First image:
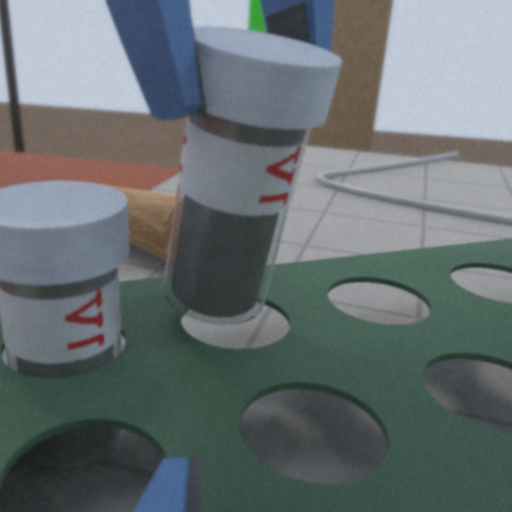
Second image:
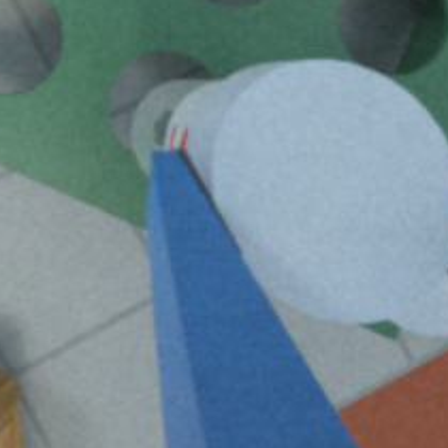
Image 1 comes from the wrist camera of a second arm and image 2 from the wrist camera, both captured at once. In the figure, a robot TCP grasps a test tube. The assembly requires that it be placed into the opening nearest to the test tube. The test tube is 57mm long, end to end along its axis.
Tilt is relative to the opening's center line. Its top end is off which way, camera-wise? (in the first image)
Toward the camera.
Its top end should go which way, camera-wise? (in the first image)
Away from the camera.
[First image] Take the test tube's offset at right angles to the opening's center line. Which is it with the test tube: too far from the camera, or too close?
Too far from the camera, 2 mm.
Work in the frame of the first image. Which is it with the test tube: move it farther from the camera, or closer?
Move it closer to the camera, 2 mm.
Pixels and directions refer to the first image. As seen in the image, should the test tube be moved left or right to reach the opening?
Right
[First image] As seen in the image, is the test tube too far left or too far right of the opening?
Too far left
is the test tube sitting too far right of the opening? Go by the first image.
no
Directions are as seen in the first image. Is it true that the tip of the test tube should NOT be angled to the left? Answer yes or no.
yes
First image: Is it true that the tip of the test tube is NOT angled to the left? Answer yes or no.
no
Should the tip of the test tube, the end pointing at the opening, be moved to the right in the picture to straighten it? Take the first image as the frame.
Yes
